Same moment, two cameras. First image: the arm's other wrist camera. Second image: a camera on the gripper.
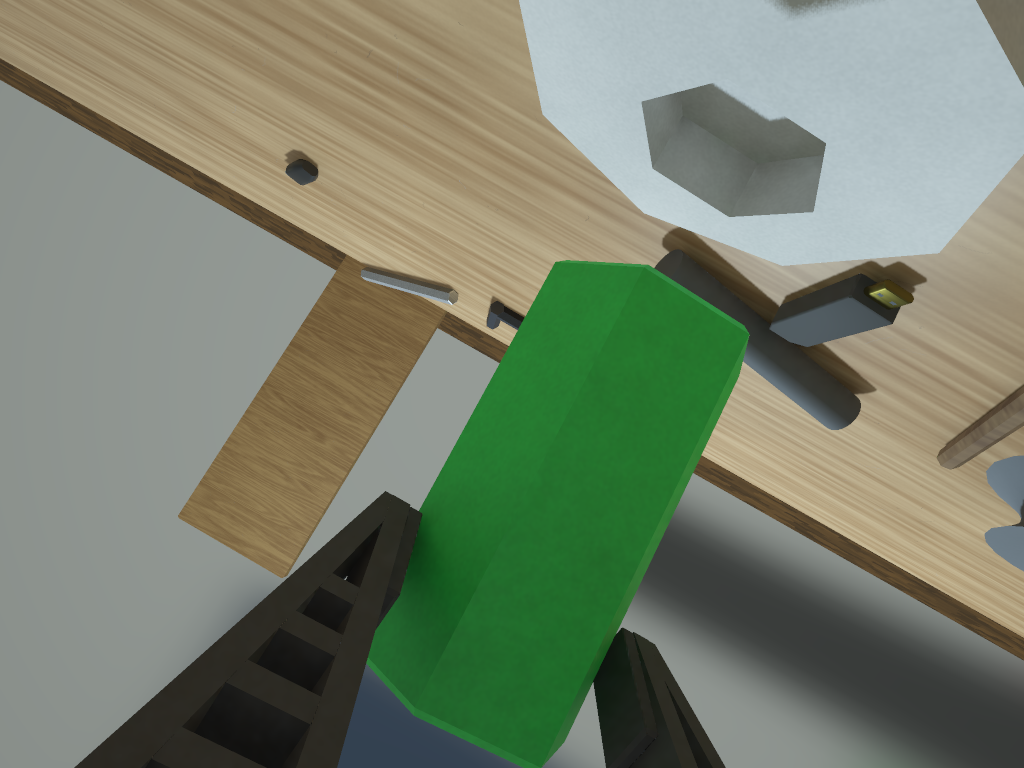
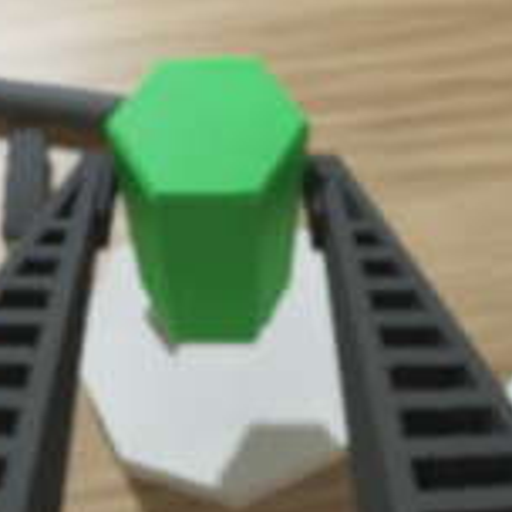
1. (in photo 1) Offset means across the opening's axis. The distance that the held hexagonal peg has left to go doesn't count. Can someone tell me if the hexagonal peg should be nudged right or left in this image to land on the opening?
It should be nudged left.

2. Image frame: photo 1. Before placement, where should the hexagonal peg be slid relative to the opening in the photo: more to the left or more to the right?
It should be slid more to the left.

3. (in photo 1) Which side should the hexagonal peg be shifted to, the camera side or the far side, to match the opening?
The far side, 9.7 mm.

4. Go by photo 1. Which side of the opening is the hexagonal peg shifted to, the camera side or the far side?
The camera side, 9.7 mm.

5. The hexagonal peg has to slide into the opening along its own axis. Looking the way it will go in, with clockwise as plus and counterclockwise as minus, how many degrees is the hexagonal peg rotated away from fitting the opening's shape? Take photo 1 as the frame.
+5°
